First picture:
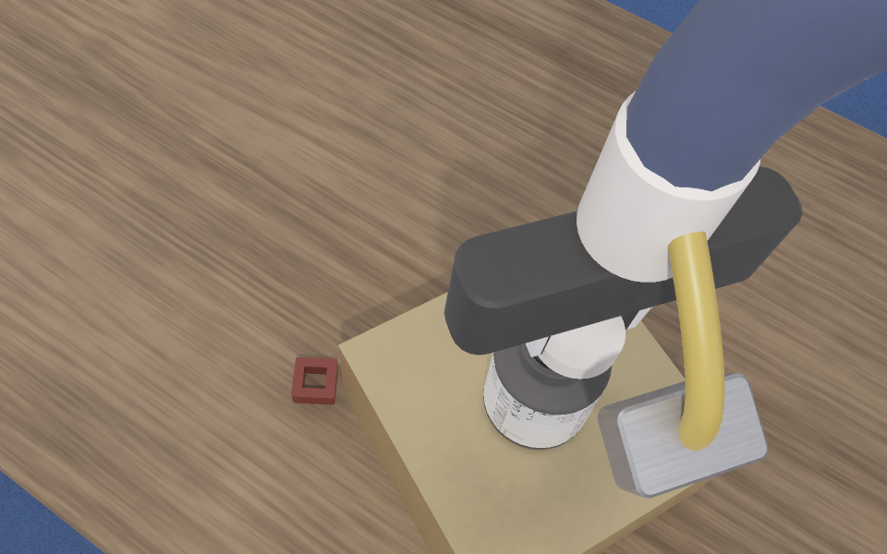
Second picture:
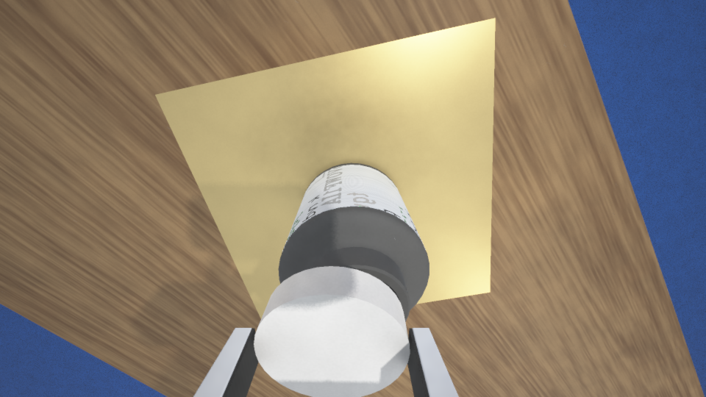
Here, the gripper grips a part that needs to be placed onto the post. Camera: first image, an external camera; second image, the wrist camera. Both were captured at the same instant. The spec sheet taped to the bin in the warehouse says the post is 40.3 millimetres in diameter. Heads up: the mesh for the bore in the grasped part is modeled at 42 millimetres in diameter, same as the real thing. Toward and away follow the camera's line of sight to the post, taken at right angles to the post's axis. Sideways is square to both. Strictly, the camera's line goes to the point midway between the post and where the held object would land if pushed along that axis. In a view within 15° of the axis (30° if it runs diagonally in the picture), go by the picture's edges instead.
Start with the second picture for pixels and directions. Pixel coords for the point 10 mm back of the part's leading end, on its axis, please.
(332, 347)
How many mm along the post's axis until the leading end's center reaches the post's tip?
5.8 mm
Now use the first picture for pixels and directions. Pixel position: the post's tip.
(559, 342)
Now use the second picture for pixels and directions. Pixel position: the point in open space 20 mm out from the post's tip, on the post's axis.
(357, 365)
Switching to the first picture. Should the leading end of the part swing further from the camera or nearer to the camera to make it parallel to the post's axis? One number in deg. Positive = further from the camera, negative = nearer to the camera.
2
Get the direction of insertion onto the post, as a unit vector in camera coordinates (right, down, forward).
[-0.05, 0.49, 0.87]
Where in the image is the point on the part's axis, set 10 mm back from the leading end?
(579, 329)
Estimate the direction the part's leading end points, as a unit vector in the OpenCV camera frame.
[-0.09, 0.51, 0.86]
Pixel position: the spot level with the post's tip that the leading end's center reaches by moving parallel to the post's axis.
(573, 342)
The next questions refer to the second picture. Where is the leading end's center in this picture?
(335, 320)
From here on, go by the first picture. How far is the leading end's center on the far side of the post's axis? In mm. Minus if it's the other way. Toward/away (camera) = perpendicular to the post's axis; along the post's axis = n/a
3.4
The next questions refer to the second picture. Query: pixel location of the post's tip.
(355, 311)
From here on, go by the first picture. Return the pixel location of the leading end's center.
(575, 337)
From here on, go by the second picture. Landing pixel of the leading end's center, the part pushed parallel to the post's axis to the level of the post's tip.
(335, 307)
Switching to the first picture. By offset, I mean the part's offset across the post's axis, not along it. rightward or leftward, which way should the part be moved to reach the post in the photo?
leftward
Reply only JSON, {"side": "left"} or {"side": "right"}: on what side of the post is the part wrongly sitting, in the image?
{"side": "right"}
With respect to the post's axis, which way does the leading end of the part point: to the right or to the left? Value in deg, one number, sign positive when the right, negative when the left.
-1
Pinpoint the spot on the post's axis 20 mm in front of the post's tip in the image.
(566, 326)
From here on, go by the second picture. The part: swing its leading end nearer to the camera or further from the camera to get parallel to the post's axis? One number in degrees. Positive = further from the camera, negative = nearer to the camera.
1
